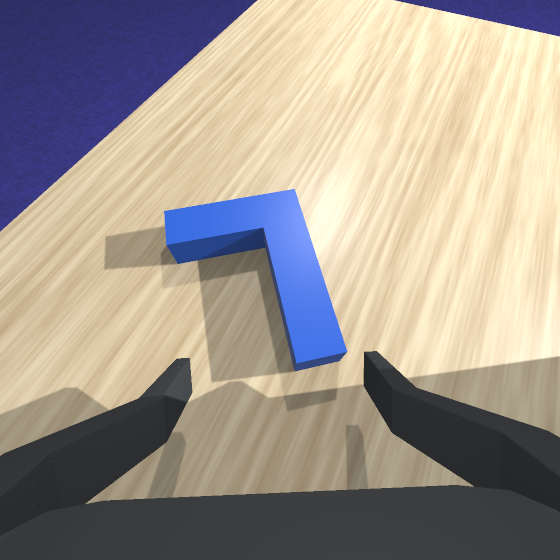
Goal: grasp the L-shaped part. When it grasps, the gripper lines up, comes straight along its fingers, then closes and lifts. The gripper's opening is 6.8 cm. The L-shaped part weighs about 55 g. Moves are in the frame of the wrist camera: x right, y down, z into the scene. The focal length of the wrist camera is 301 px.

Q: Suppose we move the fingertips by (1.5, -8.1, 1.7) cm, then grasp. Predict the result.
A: The fingers miss it, and close on air.

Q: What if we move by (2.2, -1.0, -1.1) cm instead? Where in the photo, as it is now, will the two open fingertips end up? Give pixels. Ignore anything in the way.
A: (243, 357) and (432, 350)
